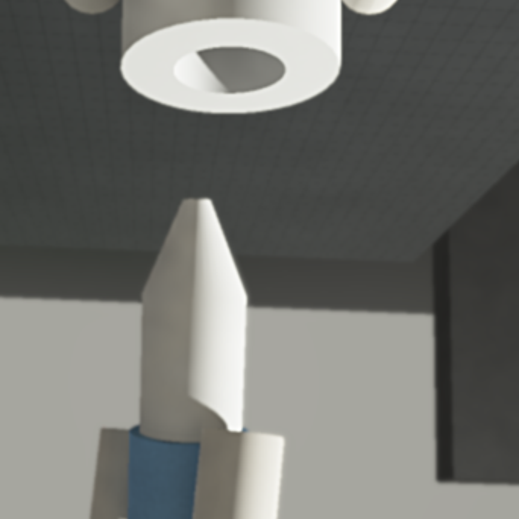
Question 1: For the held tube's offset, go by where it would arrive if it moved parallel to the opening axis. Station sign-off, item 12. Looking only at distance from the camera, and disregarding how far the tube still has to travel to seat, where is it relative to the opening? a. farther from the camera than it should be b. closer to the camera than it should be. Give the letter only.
b

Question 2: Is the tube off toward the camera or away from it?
toward

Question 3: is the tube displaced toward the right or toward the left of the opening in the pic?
toward the left

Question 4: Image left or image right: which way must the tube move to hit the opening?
Image right

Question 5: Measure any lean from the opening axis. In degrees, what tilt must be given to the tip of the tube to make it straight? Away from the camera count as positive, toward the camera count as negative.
+13°

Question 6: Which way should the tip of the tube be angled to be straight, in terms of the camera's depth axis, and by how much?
Away from the camera, 13°
